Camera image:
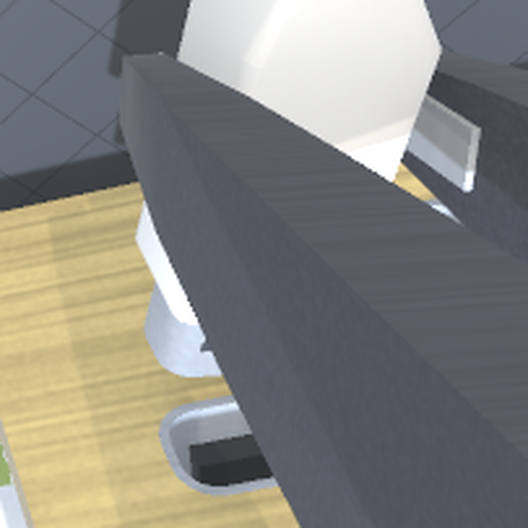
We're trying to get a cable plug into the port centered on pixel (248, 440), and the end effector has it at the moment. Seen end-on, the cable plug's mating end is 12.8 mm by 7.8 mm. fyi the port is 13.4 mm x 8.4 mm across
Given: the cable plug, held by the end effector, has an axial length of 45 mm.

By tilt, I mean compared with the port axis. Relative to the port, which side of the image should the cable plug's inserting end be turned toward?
Right
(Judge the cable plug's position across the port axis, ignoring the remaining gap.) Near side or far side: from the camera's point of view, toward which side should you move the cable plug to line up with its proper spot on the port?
Near side
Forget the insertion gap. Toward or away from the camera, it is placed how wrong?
Too far away from the camera
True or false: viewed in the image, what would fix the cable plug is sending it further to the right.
True
